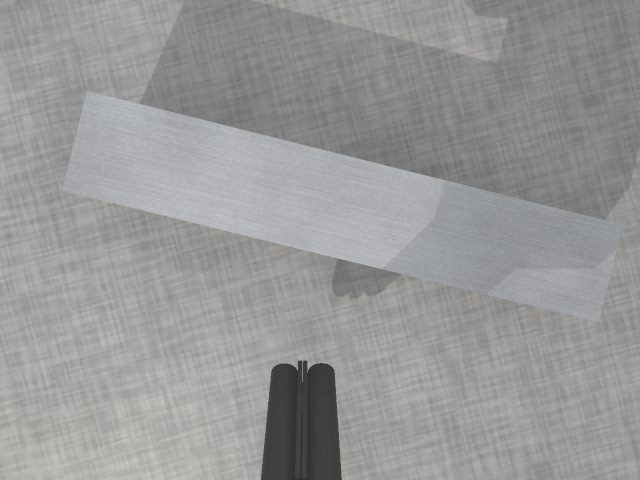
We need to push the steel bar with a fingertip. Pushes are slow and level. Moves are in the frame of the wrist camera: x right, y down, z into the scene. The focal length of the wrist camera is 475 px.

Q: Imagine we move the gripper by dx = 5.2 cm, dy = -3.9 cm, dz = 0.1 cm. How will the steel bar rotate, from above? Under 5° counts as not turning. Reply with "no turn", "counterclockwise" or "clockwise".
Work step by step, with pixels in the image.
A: The push goes from (303, 381) to (489, 240).
In the image, it goes mostly right.
The center of mass is at (342, 211).
The push's line passes below the center of mass.
Pushing right, below the center of mass, turns it counterclockwise.
Answer: counterclockwise
